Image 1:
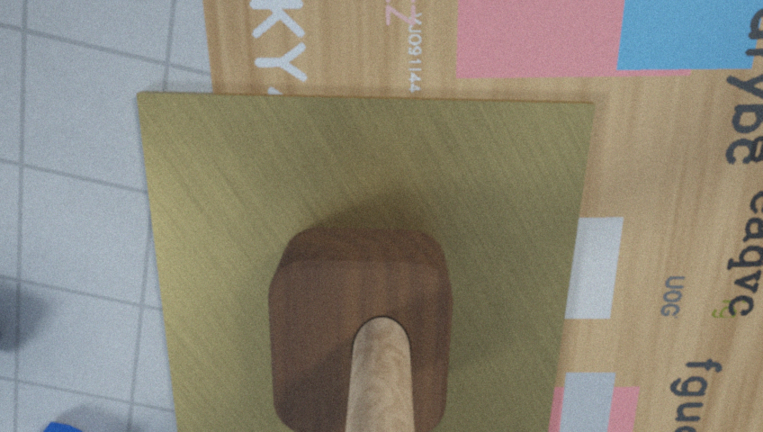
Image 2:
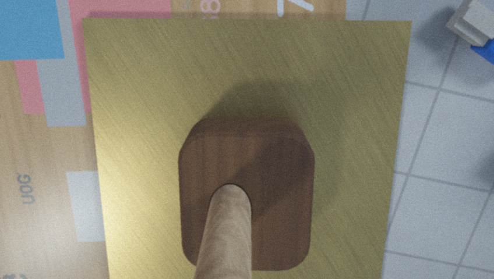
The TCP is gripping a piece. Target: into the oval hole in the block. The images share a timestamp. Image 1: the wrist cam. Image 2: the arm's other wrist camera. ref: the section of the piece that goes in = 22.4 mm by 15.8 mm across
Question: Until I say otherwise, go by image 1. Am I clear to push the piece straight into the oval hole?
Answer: Yes. It's lined up and straight, so guide it straight in.
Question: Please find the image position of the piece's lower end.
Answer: [381, 352]
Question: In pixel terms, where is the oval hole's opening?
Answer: [381, 352]
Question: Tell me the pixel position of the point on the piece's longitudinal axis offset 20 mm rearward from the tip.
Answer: [380, 397]
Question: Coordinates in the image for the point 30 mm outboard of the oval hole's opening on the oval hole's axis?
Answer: [379, 424]
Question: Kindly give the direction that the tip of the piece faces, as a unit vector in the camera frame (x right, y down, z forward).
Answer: [0.00, -0.35, 0.94]
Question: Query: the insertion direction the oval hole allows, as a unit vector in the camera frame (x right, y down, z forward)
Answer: [0.01, -0.35, 0.94]
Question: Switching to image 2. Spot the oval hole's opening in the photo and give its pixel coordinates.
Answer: [230, 211]
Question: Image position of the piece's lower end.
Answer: [230, 211]
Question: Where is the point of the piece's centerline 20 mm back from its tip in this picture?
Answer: [227, 239]
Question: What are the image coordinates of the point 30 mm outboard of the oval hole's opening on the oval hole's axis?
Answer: [226, 256]
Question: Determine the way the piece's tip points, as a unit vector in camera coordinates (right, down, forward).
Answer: [0.00, -0.28, 0.96]
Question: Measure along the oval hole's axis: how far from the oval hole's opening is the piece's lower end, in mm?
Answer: 0 mm
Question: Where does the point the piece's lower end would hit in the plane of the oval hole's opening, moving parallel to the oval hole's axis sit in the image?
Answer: [230, 211]
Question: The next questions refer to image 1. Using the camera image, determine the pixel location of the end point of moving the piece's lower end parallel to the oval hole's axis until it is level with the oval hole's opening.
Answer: [381, 352]
